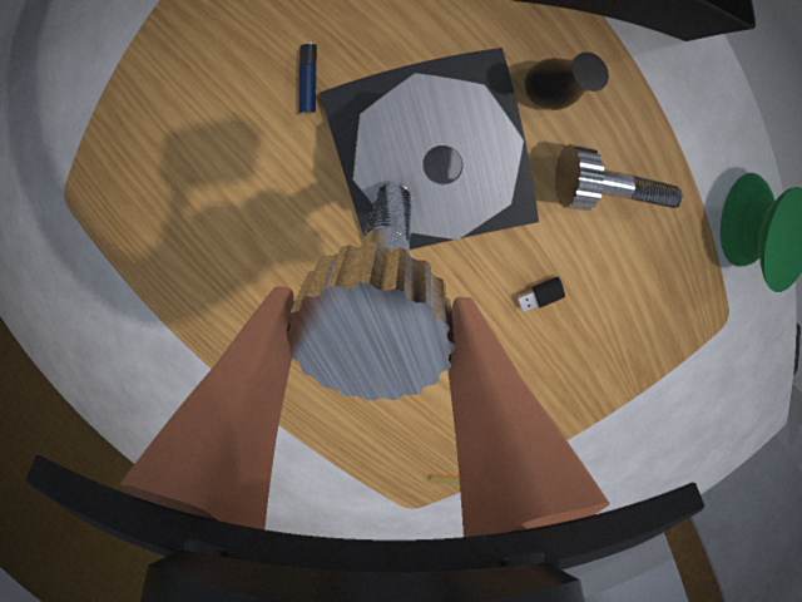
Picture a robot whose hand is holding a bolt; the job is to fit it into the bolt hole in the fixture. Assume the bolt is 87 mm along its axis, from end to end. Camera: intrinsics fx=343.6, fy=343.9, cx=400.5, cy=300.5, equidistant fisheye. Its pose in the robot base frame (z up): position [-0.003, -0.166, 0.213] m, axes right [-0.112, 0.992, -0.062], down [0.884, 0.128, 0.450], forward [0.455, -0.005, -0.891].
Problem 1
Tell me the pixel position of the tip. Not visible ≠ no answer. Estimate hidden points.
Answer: (393, 198)

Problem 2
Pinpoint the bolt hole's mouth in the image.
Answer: (442, 165)

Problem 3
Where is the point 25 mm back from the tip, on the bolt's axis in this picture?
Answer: (389, 224)

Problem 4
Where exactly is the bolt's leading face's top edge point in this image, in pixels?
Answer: (393, 182)

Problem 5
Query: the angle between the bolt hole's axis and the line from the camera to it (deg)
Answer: 5

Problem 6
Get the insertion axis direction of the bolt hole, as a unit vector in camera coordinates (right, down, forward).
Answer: [0.06, -0.45, 0.89]

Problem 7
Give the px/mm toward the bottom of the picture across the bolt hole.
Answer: 2.3

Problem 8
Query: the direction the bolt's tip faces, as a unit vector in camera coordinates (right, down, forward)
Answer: [0.05, -0.64, 0.77]

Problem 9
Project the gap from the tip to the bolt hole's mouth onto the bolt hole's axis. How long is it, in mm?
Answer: Unclear when looking along the axis: probably 1 to 17 mm. A look from the side would settle it.

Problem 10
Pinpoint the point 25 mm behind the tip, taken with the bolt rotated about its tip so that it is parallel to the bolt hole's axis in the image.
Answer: (388, 210)

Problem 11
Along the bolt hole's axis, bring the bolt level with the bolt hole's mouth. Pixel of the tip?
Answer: (394, 197)

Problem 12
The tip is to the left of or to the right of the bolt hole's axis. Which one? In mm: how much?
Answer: 20.7 mm left

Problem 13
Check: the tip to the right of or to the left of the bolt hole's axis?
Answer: left

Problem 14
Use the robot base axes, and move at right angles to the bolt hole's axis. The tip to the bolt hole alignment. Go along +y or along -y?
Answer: +y

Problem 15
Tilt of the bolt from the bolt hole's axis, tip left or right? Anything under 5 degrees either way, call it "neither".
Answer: neither

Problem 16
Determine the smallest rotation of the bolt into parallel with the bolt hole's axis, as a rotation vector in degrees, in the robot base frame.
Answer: [2, -13, 0]

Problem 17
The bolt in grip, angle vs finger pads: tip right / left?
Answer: right

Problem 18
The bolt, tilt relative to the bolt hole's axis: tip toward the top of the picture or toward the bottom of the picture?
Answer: up

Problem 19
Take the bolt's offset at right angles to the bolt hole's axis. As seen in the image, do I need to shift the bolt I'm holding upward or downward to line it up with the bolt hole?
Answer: upward

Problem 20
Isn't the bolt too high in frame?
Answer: No

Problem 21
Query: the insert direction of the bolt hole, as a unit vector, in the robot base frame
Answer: [0.00, 0.00, -1.00]

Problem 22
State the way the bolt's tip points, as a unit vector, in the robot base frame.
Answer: [-0.22, -0.03, -0.98]
